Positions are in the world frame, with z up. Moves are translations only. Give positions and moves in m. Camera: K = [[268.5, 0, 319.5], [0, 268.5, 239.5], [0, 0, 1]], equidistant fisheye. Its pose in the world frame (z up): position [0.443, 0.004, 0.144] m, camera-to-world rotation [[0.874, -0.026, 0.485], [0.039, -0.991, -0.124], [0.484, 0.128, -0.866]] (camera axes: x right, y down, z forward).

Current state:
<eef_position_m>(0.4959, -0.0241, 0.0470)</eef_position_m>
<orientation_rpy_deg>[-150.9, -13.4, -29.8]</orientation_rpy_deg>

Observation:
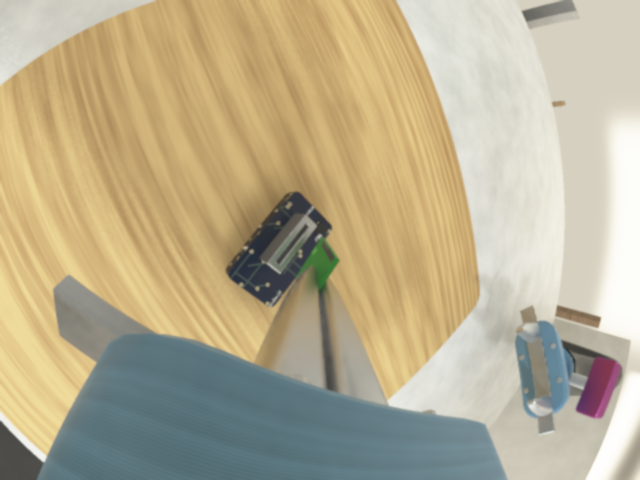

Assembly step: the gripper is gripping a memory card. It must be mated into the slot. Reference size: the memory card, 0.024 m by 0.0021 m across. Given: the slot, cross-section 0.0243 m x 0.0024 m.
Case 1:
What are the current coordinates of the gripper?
(0.4959, -0.0241, 0.0470)

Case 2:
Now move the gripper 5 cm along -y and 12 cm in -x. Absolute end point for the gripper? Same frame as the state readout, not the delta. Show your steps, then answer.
Now at (0.4959, -0.0241, 0.0470)
Move by (-0.1200, -0.0500, 0.0000)
x: 0.4959 - 0.1200 = 0.3759
y: -0.0241 - 0.0500 = -0.0741
z: 0.0470 + 0.0000 = 0.0470
=> (0.3759, -0.0741, 0.0470)

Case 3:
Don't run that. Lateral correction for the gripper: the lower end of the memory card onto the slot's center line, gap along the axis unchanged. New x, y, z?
(0.4885, -0.0176, 0.0470)
